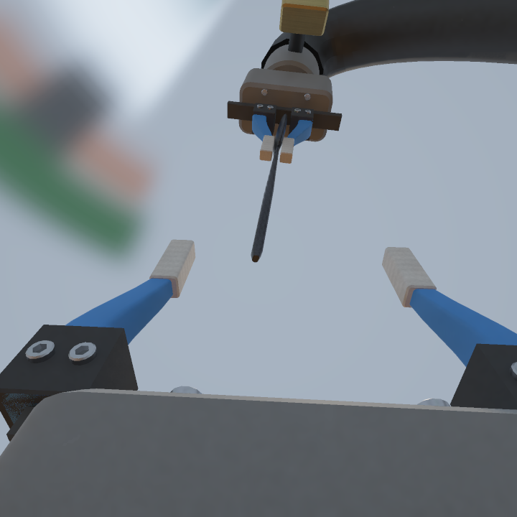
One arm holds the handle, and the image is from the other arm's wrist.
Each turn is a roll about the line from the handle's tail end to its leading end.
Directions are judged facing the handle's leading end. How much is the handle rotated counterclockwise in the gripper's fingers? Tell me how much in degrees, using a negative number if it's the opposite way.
-10
